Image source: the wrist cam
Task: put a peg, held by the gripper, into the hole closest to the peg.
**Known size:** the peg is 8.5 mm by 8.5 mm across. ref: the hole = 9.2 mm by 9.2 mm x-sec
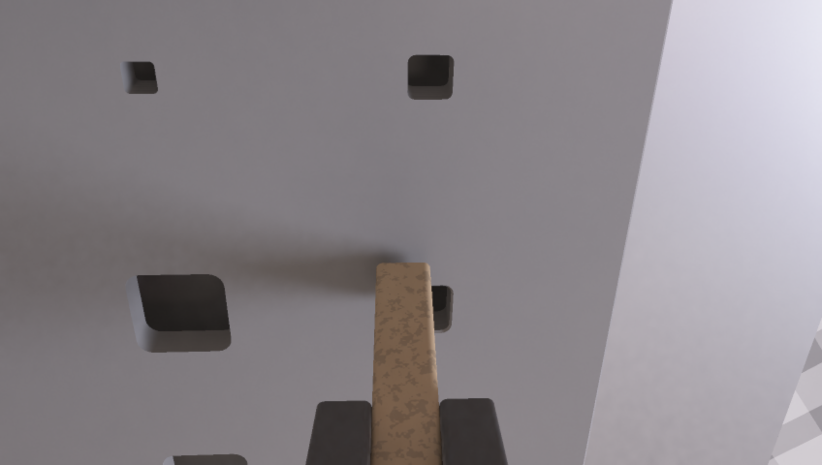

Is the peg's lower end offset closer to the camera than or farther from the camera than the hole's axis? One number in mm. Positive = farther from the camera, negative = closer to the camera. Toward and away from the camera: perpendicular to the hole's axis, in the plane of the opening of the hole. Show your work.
Leading end at [403, 281], hole at [423, 309]
Gap along the axis ≈ 1.6 mm
Pushed straight in, it lands at [402, 276]
Its miss has a component of 35.7 px closer to the camera
Scale that way ≈ 4.97 px/mm
Offset = 35.7 / 4.97 = 7.2 mm
=> -7.2

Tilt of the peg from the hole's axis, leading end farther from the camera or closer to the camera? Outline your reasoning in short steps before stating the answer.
Leading end at [403, 281]
30 mm back along its center line: [405, 427]
If it were straight, that would be at [414, 413]
The difference has a component of 13.5 px farther from the camera
At about 5.78 px/mm, that's 13.5 / 5.78 = 2.3 mm
Its tail end leans asin(2.3 / 30) = 4° that way, so its leading end points closer to the camera
=> Closer

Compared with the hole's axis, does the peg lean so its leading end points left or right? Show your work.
Leading end at [403, 281]
30 mm back along its center line: [405, 427]
If it were straight, that would be at [414, 413]
The difference has a component of 10.6 px left
At about 7.86 px/mm, that's 10.6 / 7.86 = 1.3 mm
Its tail end leans asin(1.3 / 30) = 2° that way, so its leading end points right
=> Right

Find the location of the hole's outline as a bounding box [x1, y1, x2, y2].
[395, 286, 451, 332]

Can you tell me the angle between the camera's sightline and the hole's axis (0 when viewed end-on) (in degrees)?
36
